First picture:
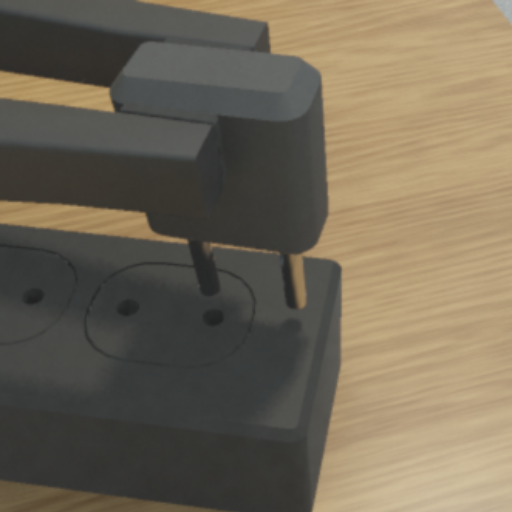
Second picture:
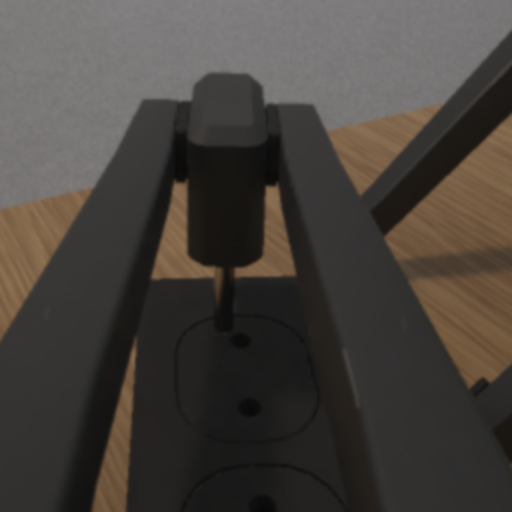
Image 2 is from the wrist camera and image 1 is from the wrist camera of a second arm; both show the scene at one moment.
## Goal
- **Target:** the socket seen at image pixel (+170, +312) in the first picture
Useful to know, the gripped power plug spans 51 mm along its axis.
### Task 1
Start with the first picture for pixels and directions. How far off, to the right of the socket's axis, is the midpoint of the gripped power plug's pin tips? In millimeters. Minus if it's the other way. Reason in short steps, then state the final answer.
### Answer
Lower end at (253, 297), socket at (170, 312)
Gap along the axis ≈ 4.4 mm
Pushed straight in, it lands at (255, 311)
Its miss has a component of 83.2 px to the right
Scale that way ≈ 4.66 px/mm
Offset = 83.2 / 4.66 = 17.9 mm
So: +17.9
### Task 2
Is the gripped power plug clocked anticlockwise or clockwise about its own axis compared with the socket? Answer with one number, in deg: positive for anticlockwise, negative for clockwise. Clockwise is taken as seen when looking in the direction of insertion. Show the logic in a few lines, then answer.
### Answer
Across its lower end, its midline runs from (201, 289) to (305, 305)
Matched to the socket, that would run from (200, 292) to (306, 301)
So it's rolled about 5° clockwise
So: -5
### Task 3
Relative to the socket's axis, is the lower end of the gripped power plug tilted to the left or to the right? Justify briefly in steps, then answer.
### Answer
Lower end at (253, 297)
50 mm back along its center line: (213, 71)
If it were straight, that would be at (223, 75)
The difference has a component of 8.8 px to the left
At about 6.35 px/mm, that's 8.8 / 6.35 = 1.4 mm
Its top leans asin(1.4 / 50) = 2° that way, so its lower end points to the right
So: Right
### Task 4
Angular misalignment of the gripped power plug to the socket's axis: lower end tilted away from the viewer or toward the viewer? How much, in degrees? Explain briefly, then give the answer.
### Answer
If it were straight, the gripped power plug would be seen about 44° from end-on
It's seen about 45° from end-on
Its top leans 45 - 44 = 1° away from the viewer, so its lower end points toward the viewer
So: Toward, 1°
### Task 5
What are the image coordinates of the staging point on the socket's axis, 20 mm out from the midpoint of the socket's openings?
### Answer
(151, 242)
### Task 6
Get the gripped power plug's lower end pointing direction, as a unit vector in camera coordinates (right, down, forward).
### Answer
[0.03, 0.56, 0.83]
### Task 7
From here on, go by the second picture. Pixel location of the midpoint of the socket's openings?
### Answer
(244, 371)
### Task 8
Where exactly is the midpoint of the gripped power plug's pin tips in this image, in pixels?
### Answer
(224, 298)
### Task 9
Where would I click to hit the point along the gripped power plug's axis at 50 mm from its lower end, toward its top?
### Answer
(227, 100)
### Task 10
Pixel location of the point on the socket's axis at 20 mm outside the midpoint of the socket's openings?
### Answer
(248, 288)
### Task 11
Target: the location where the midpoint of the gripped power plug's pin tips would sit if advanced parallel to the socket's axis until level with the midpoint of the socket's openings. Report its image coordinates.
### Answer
(223, 315)
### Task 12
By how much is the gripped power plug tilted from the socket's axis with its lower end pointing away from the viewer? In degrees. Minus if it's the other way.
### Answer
+2
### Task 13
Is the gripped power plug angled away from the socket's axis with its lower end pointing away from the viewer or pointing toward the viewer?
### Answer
Away
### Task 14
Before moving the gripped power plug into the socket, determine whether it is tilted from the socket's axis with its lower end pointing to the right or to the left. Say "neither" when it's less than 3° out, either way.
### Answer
neither
